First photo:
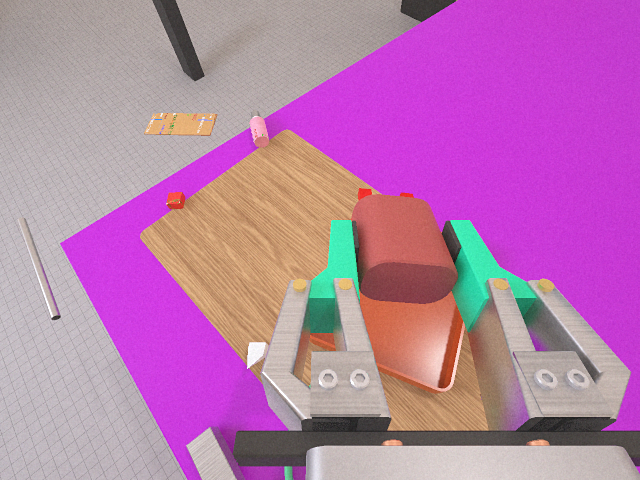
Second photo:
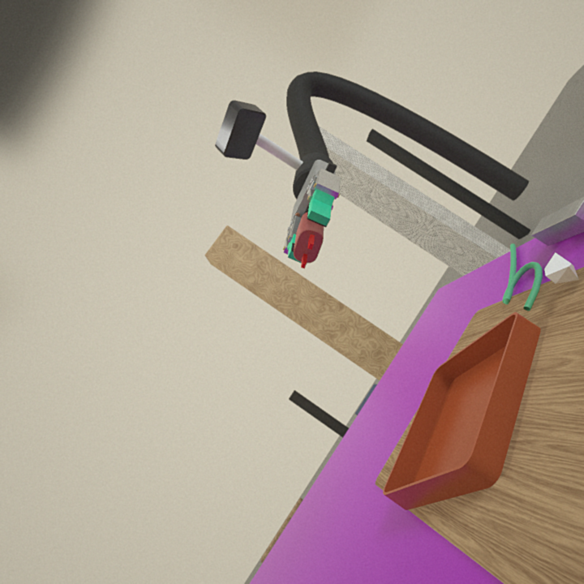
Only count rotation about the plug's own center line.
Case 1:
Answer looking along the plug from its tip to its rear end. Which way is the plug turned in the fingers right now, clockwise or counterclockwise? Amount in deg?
Counterclockwise, 6.9 degrees
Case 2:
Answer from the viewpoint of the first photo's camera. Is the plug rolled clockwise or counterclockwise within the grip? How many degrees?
Clockwise, 6.9 degrees
